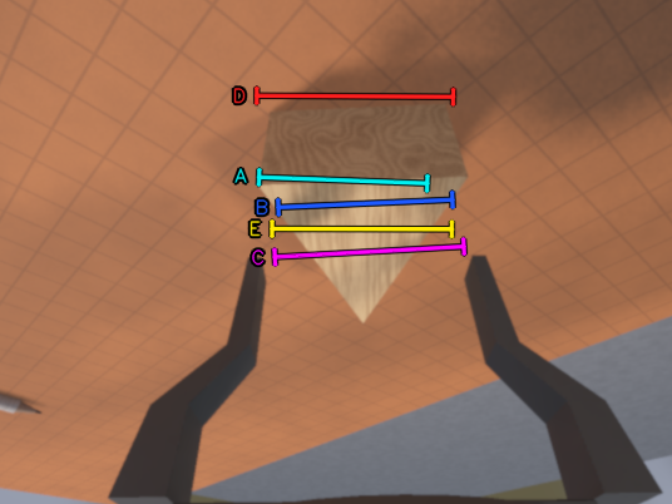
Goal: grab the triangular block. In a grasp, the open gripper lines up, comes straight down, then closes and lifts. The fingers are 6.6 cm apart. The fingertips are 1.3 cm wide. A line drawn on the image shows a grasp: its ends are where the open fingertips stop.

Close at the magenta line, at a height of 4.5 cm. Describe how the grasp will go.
The fingers miss it, and close on air.
